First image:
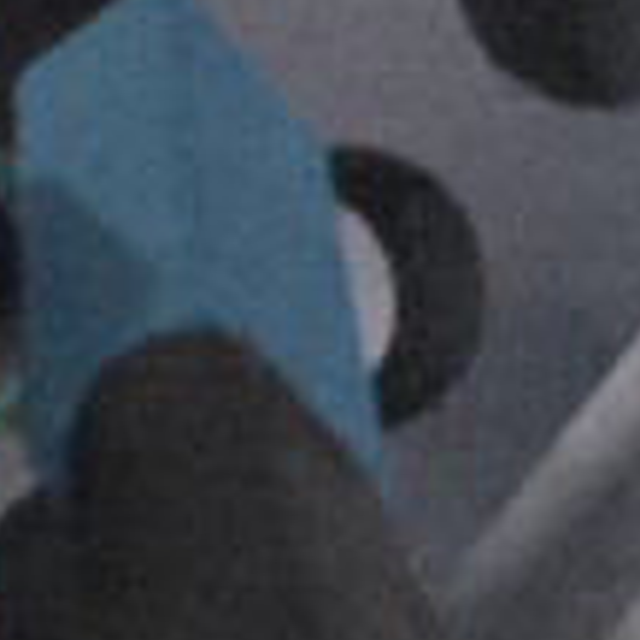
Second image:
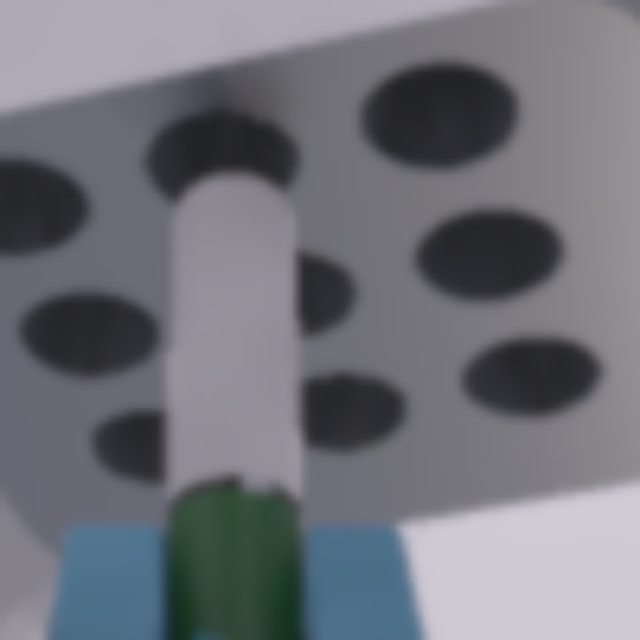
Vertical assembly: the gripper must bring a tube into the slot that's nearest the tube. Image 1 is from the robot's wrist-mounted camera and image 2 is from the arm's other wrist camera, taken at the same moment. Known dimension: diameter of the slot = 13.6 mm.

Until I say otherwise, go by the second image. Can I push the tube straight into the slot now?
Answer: Yes. It's lined up and straight, so push it straight in.
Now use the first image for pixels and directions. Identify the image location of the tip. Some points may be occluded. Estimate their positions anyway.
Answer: x=292, y=302
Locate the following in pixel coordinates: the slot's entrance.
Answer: x=341, y=291
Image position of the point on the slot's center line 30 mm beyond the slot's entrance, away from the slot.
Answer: x=128, y=281
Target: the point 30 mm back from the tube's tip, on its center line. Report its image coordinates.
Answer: x=62, y=295
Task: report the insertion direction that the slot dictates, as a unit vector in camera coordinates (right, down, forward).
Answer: [0.39, 0.15, 0.91]
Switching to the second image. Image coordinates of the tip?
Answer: x=233, y=211
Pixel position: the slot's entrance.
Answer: x=222, y=165
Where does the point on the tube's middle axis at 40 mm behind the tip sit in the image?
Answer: x=235, y=621
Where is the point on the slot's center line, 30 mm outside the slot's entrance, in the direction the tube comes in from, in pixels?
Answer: x=221, y=449
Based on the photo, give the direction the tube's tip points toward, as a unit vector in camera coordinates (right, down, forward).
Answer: [-0.01, -0.73, 0.68]
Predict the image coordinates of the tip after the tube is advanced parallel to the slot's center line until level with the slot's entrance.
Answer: x=233, y=165
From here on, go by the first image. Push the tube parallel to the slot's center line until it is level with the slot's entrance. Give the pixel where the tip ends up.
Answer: x=325, y=303
